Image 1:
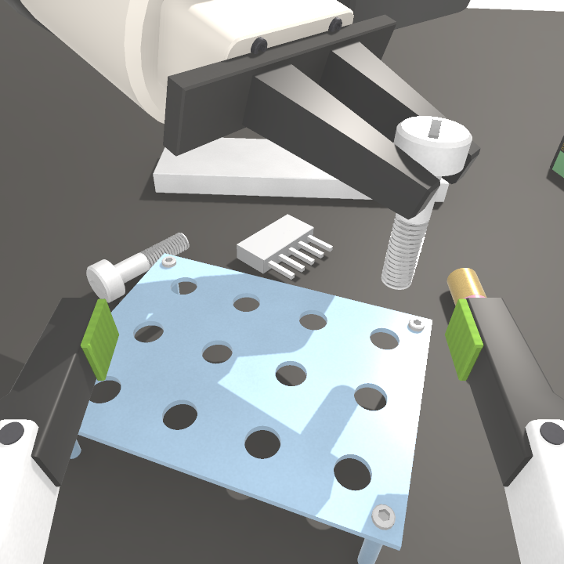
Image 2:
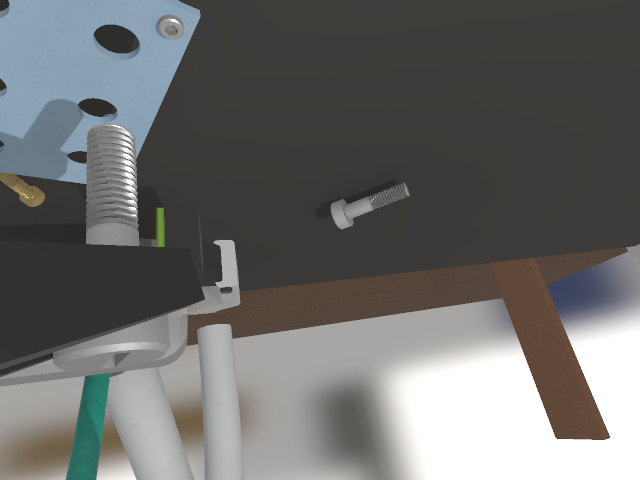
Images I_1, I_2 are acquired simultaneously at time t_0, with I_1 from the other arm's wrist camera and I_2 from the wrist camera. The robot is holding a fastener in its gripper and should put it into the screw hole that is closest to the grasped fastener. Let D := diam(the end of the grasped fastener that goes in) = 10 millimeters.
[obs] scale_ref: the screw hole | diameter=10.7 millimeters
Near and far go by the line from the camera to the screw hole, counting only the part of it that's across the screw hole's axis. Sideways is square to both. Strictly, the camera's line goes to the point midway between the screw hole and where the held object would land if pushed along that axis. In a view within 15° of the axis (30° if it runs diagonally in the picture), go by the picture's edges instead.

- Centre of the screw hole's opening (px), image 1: (384, 338)
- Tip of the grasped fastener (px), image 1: (396, 280)
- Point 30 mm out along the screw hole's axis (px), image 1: (401, 274)
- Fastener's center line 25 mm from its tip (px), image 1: (413, 214)
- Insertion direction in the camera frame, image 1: [-0.04, 0.76, 0.65]
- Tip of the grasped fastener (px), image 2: (111, 136)
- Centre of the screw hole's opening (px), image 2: (117, 43)
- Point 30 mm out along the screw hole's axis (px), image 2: (118, 139)
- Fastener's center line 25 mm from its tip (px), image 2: (113, 235)
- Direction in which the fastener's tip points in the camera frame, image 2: [-0.20, -0.91, 0.37]
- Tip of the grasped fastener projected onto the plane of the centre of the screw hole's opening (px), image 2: (111, 45)
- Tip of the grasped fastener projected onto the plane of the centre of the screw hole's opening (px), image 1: (380, 340)
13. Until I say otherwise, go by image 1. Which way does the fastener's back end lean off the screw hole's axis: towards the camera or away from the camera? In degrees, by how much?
1° away
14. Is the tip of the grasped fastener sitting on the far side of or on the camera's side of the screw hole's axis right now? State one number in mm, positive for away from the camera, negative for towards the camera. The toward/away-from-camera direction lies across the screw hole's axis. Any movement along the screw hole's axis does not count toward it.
-1.5
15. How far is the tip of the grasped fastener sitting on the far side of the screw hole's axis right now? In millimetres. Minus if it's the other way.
-1.5
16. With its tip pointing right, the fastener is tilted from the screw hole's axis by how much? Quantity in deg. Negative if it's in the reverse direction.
0
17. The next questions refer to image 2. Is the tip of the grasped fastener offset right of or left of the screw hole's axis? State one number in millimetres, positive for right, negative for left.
-1.4
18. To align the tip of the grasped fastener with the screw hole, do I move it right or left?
Right
